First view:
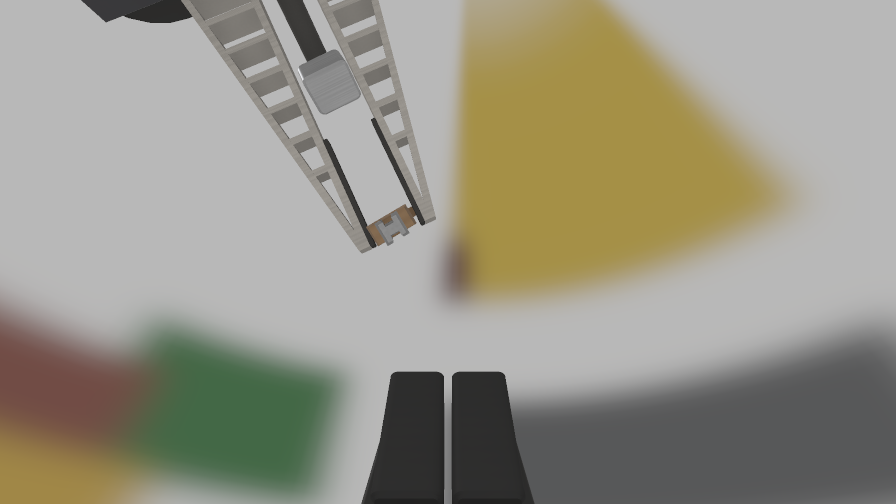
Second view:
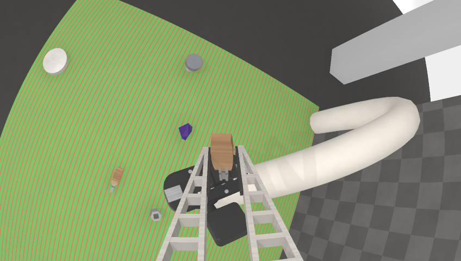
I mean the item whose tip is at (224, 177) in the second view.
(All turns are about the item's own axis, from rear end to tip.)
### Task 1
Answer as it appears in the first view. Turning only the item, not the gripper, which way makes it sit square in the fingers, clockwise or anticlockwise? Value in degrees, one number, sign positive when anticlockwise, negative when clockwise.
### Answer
-6

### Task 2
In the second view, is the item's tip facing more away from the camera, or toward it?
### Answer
Away

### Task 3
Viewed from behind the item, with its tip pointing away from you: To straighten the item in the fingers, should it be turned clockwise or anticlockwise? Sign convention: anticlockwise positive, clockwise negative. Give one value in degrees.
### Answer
6

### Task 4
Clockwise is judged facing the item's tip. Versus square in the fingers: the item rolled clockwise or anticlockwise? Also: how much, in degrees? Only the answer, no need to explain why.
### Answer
Anticlockwise, 6°
